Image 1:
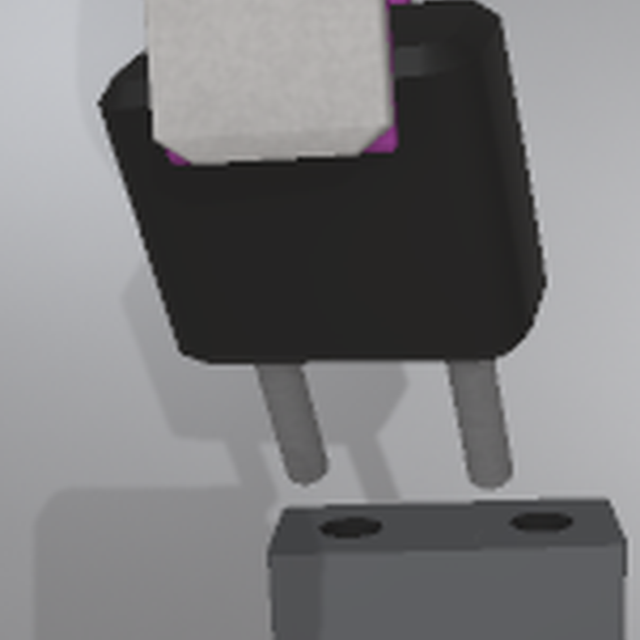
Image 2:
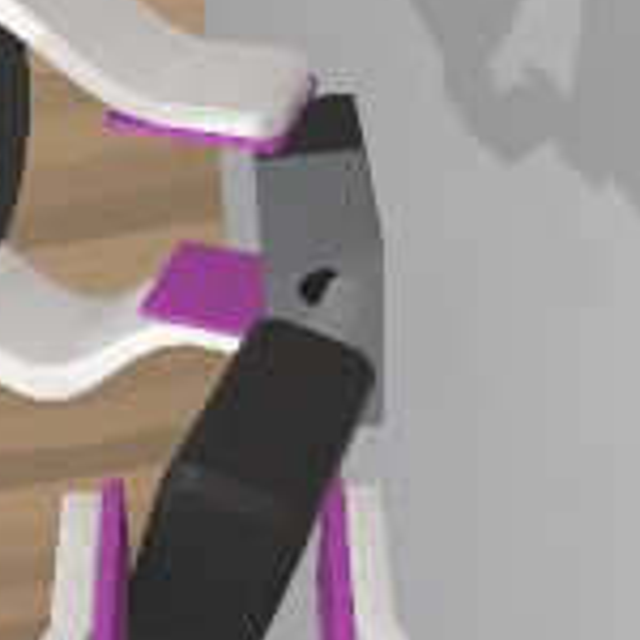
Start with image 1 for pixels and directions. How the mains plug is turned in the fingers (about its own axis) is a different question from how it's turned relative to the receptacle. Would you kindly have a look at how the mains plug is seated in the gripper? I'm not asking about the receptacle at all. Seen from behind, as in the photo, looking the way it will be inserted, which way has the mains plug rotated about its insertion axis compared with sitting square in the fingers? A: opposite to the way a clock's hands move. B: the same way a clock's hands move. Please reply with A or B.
B
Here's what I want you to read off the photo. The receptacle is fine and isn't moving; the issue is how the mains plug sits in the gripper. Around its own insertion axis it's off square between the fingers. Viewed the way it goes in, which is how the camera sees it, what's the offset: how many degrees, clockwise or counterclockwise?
14 degrees clockwise
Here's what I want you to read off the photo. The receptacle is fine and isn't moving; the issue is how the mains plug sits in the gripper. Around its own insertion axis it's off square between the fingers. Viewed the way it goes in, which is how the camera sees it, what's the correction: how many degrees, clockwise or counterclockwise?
14 degrees counterclockwise
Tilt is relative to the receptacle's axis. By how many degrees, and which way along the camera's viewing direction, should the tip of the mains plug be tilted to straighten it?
20° toward the camera
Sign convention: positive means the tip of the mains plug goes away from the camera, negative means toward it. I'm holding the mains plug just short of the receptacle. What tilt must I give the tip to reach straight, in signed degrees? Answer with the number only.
-20
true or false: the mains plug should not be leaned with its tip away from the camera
true
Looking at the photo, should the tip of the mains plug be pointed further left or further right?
It should be pointed further left.
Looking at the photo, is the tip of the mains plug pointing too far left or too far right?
It's pointing too far right.
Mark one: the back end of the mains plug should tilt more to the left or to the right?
right
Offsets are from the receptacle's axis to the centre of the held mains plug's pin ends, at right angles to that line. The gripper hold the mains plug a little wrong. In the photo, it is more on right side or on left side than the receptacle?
Left side
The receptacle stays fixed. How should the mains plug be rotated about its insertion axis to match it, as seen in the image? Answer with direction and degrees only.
counterclockwise 17 degrees
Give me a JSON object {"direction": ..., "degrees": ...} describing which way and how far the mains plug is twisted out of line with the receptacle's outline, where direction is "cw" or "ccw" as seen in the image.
{"direction": "cw", "degrees": 17}
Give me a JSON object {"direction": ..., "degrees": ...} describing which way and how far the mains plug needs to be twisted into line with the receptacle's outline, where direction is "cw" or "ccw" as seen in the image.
{"direction": "ccw", "degrees": 17}
